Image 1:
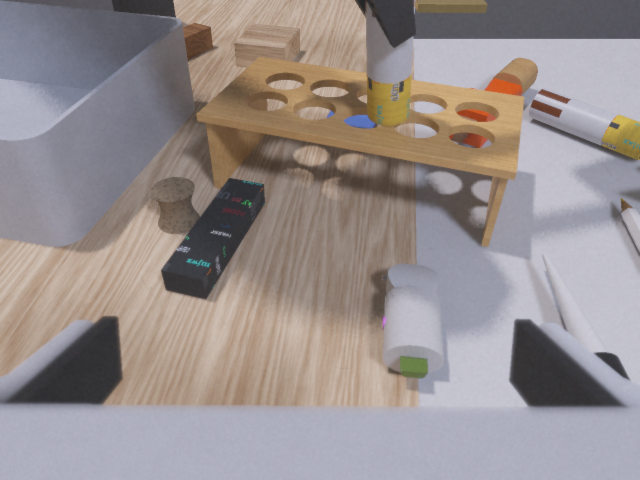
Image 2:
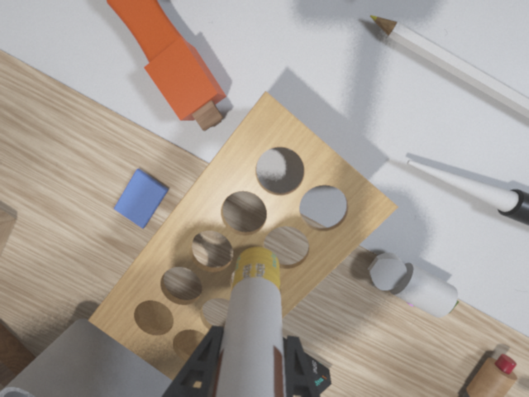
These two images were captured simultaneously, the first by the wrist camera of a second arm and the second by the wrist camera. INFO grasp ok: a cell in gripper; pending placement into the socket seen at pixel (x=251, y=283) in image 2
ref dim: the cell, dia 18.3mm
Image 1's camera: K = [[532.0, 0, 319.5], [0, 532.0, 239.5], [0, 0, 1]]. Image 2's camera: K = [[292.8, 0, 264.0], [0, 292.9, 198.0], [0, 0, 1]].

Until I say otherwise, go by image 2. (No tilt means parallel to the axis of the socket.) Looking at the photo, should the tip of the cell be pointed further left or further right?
It should be pointed further right.
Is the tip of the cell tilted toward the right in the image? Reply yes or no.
no
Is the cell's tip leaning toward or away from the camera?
It's leaning toward the camera.
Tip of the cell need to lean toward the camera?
No
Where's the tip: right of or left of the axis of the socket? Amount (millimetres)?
right, 0.6 mm
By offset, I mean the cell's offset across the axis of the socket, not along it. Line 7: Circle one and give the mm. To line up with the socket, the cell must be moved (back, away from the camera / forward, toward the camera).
Back, away from the camera, 10.5 mm
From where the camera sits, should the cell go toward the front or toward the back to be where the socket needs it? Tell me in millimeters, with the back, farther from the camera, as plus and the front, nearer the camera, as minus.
+10.5 mm
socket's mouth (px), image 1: [364, 117]
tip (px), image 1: [388, 114]
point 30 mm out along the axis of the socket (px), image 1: [369, 49]
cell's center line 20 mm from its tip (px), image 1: [389, 72]
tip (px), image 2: [257, 264]
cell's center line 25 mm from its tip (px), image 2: [255, 307]
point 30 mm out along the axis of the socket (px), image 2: [240, 330]
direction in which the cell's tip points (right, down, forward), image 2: [0.02, -0.38, 0.92]
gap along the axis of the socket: 1.3 mm
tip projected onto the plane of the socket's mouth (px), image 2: [258, 263]
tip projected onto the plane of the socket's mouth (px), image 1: [388, 116]
